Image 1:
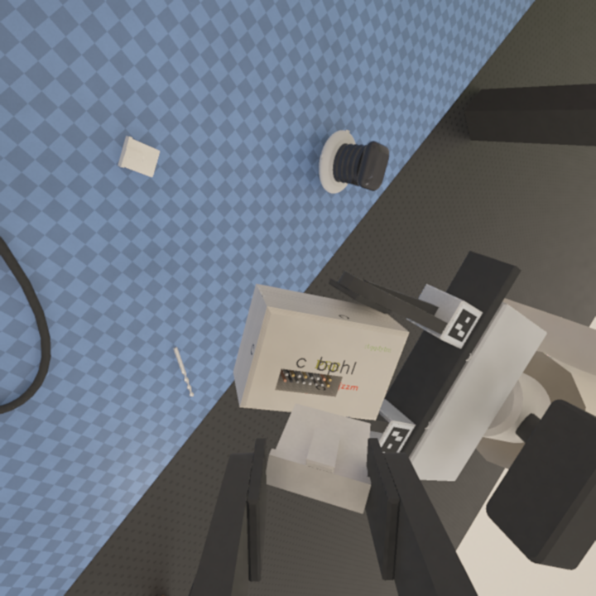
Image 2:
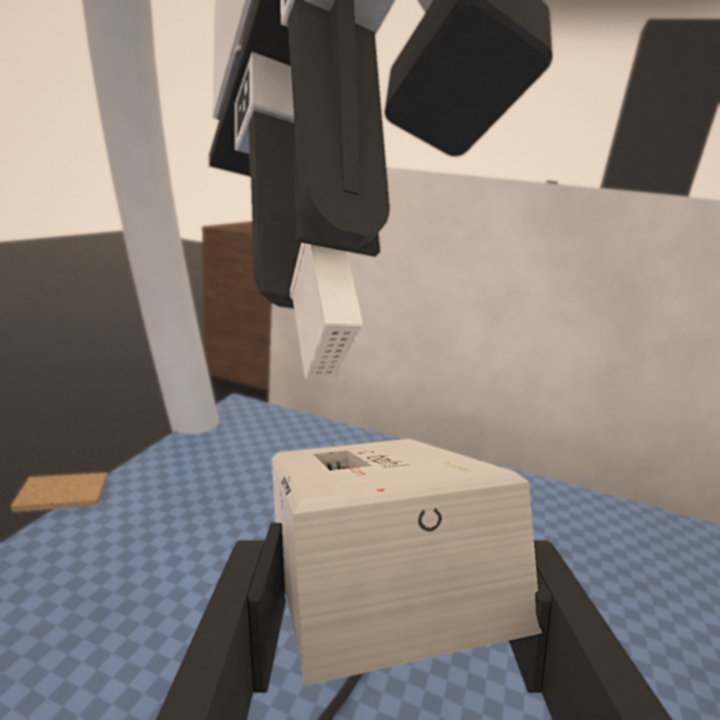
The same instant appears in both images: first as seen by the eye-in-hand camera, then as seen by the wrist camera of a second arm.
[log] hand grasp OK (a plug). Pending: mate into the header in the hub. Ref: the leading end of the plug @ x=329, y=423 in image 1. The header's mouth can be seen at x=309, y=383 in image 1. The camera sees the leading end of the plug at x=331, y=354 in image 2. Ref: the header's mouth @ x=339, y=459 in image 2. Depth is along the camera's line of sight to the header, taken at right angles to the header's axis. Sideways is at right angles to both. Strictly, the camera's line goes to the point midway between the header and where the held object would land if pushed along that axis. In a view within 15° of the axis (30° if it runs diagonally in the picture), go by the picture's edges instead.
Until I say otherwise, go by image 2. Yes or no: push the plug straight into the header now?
No. Tilt the plug's rear end 6° to the right and 26° nearer to the camera, pivoting on its leading end. Roll it 6° clockwise, as seen from its rear end. Then push it straight in.
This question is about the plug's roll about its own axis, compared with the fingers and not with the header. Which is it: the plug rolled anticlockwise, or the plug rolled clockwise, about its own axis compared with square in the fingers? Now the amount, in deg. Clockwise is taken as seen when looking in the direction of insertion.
10° clockwise
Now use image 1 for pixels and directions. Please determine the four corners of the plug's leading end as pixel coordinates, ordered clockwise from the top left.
x=295, y=402, x=370, y=423, x=364, y=445, x=291, y=424
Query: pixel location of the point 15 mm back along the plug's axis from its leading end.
x=321, y=461
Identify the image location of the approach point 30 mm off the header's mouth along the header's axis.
x=345, y=453
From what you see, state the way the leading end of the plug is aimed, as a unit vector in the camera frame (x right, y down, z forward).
[0.20, -0.24, 0.95]
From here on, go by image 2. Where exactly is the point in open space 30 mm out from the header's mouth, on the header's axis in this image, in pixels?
x=328, y=294
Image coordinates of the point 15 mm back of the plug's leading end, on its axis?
x=319, y=288
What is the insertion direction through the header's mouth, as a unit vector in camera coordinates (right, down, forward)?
[0.07, 1.00, -0.04]
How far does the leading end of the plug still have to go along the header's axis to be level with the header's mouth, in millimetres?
19.1 mm
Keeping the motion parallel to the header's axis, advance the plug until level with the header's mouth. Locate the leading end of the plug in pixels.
x=339, y=459
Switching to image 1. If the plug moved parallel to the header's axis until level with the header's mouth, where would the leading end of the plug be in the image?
x=309, y=383
